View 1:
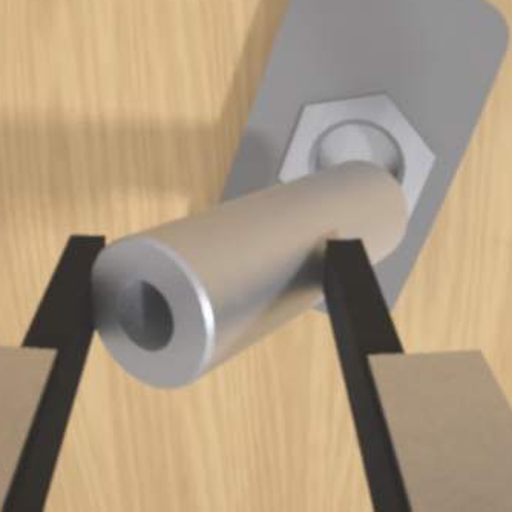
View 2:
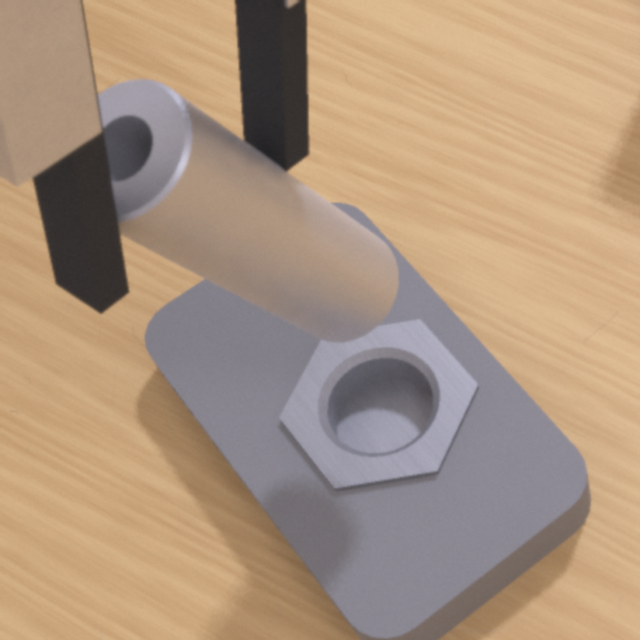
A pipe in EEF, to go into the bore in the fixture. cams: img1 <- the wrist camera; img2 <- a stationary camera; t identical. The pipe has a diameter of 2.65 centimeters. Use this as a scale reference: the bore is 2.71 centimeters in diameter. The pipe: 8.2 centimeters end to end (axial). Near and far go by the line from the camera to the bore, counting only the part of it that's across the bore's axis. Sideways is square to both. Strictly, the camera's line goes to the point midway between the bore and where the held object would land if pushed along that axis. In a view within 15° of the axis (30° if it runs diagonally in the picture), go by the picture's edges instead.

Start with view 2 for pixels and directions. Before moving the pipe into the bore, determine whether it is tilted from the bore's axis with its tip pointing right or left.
right
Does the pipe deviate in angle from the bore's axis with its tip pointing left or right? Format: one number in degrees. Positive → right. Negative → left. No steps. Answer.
+19
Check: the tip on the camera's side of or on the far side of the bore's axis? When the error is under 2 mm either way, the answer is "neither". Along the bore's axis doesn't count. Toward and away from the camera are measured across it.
far side
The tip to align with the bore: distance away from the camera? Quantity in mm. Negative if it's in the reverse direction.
-4.5
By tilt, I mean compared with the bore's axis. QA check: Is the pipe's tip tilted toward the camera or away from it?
The tip is tilted 7° away from the camera.
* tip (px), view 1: (359, 211)
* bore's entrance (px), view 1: (356, 167)
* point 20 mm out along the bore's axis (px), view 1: (350, 186)
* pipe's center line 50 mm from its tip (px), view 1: (253, 264)
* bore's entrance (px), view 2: (378, 400)
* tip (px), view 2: (345, 285)
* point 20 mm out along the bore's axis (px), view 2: (363, 362)
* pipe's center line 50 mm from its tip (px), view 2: (224, 211)
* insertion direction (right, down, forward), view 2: [0.05, 0.50, 0.86]
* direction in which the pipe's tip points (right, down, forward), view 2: [0.30, 0.26, 0.92]
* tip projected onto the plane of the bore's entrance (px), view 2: (383, 382)
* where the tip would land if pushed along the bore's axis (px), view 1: (371, 161)
